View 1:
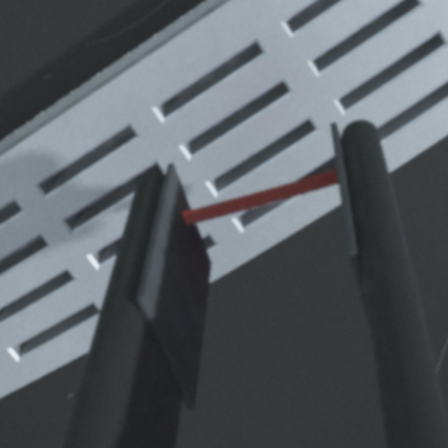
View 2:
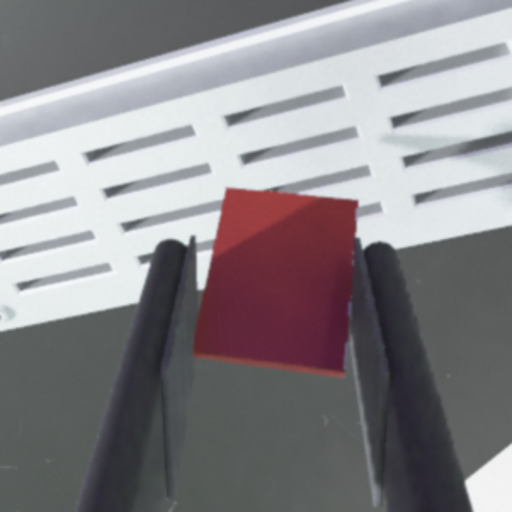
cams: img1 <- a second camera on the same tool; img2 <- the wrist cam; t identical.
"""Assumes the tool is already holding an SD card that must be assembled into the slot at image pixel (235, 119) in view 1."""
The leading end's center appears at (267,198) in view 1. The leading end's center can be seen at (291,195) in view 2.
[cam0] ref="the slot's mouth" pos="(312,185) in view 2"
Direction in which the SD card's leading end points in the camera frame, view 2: [0.17, -0.74, 0.65]
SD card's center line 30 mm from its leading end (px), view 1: (263,197)
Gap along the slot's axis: 19.8 mm
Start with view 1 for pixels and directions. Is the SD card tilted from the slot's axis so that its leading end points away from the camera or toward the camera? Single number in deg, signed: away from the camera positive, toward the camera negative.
20
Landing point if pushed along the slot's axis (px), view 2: (294,138)
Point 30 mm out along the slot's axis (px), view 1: (227,165)
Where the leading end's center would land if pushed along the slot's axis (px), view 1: (268,165)
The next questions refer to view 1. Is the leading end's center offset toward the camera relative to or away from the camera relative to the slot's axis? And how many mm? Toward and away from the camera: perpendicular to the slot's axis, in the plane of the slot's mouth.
Away, 9.0 mm
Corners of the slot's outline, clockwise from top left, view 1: (182,146), (282,81), (290,92), (190,157)
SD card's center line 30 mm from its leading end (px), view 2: (268,352)
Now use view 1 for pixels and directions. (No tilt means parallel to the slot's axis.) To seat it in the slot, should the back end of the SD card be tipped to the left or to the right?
right
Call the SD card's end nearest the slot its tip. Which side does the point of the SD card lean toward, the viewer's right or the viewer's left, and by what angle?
The viewer's right, 3°
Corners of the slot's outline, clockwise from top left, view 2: (254,193), (368,166), (372,177), (258,203)
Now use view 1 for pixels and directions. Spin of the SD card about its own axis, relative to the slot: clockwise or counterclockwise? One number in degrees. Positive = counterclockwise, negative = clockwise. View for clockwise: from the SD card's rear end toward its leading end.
-18
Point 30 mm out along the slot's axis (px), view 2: (310,282)
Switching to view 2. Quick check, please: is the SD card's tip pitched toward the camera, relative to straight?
Yes
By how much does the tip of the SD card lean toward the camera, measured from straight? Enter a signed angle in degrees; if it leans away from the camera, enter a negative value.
20°
